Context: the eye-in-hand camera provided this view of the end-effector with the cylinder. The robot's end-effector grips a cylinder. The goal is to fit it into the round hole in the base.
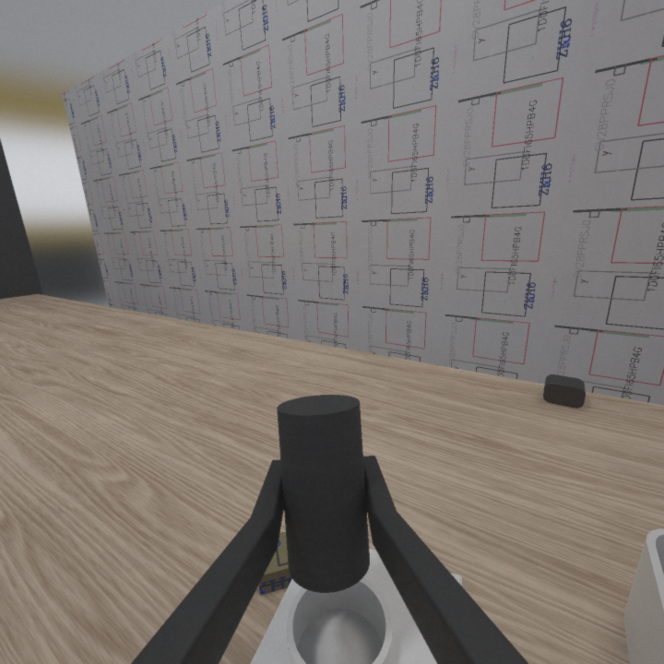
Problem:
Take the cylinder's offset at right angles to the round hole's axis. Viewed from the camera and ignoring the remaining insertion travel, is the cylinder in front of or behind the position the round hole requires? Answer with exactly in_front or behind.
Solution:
behind
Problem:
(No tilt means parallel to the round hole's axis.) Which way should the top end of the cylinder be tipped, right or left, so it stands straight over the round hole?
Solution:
It should be tipped right.
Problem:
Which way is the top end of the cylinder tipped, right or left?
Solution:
It's tipped left.
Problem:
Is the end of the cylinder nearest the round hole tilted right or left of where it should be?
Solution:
right
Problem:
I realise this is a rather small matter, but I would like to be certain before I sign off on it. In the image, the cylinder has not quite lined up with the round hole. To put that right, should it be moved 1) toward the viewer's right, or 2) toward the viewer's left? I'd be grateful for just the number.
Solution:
1
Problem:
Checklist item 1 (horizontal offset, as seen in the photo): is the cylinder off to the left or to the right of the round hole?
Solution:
Left
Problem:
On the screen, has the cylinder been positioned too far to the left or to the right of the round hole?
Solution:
It has been positioned too far to the left.
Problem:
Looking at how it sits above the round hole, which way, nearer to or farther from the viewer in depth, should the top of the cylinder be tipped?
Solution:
Toward the viewer
